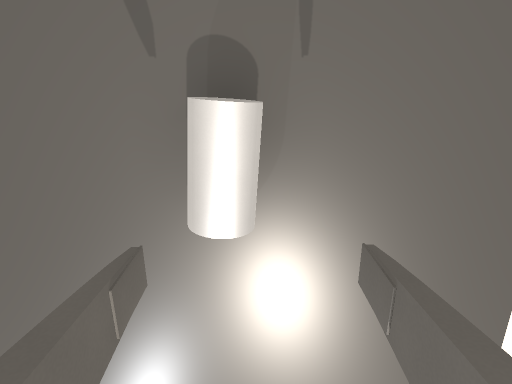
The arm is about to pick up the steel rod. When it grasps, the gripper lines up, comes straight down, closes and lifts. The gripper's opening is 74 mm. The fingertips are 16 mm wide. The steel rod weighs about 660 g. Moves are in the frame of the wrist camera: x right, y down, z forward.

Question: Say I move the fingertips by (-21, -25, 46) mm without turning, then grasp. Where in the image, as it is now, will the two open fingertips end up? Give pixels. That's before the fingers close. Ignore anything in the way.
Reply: (135, 192) and (287, 191)

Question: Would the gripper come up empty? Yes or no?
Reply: Yes

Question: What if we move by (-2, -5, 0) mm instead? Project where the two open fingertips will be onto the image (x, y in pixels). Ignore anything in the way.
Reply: (139, 252) and (354, 250)

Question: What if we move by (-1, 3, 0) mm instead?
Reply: (141, 275) and (355, 272)

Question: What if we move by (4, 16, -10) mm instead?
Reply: (146, 325) and (384, 321)
